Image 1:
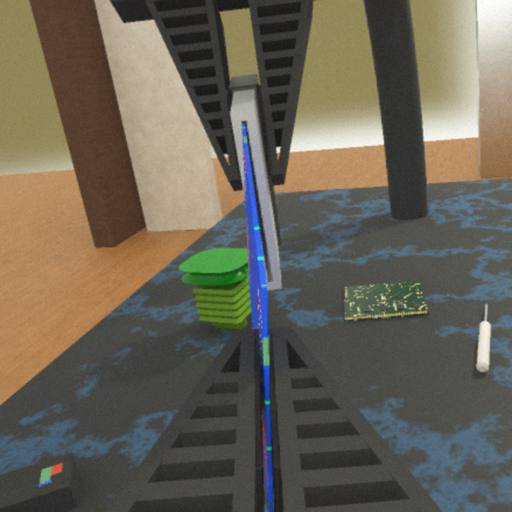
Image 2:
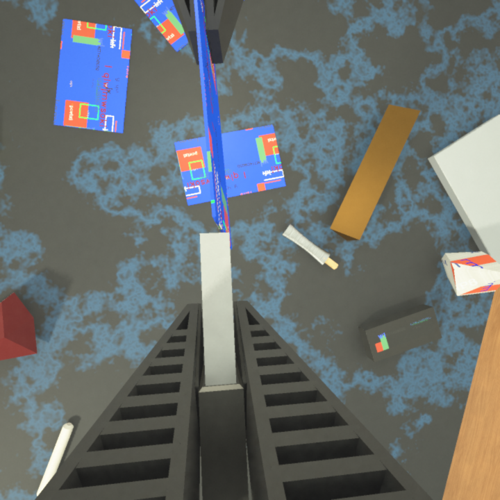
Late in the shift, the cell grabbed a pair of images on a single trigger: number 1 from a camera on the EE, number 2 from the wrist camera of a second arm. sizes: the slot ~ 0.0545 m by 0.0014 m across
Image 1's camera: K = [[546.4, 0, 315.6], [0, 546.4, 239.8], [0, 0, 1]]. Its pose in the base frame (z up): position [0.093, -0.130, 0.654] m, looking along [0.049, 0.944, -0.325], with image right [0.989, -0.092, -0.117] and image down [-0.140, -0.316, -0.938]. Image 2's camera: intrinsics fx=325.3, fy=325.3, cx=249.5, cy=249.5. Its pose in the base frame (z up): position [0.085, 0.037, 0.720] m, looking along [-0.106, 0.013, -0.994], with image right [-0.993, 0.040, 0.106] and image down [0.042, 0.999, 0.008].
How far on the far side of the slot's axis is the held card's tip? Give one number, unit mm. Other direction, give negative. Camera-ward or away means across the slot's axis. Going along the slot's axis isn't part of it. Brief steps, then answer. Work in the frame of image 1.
Image 1: tip at [247, 210], slot at [258, 207]
Image 2: tip at [224, 237], slot at [215, 247]
Let g be the gap along the axis, d the offset away from image 1's camera, and s the offset to the right in image 1
s ≈ -3.4 mm
In image 1 it looks 0.7 mm out along the axis: 0.37 g + 0.93 d + 0.02 s = 0.7
In image 2 it looks 3.1 mm out along the axis: 0.99 g - 0.11 d - 0.02 s = 3.1
Solving: g = 3.0 mm, d = -0.4 mm
Answer: -0.4

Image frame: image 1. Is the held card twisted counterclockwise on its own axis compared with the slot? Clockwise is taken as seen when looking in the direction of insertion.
no

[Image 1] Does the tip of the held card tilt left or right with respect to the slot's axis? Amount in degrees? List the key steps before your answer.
Tip at [247, 210]
50 mm back along its center line: [256, 301]
If it were straight, that would be at [245, 292]
The difference has a component of 11.2 px right
At about 4.45 px/mm, that's 11.2 / 4.45 = 2.5 mm
Its back end leans asin(2.5 / 50) = 3° that way, so its tip points left
Answer: 3° left

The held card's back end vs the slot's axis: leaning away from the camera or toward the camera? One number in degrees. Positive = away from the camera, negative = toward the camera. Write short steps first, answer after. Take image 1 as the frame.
If it were straight, the held card would be seen about 22° from end-on
It's seen about 25° from end-on
Its back end leans 25 - 22 = 3° away from the camera, so its tip points toward the camera
Answer: 3

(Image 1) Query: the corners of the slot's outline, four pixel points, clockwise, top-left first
[242, 125], [246, 124], [272, 279], [267, 280]

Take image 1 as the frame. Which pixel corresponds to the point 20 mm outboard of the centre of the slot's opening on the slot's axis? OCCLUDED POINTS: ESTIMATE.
[258, 233]

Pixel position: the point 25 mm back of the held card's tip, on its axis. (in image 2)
[218, 166]

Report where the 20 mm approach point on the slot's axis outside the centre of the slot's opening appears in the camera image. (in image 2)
[212, 188]

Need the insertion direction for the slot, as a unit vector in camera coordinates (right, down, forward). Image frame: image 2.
[0.05, 0.99, -0.10]

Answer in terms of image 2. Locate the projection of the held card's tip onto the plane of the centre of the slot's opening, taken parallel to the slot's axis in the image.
[225, 246]

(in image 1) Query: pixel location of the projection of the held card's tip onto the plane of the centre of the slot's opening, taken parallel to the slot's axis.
[247, 206]

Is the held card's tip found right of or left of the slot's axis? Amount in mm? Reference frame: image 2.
3.3 mm right

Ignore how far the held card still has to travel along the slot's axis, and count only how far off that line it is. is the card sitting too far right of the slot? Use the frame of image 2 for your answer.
yes
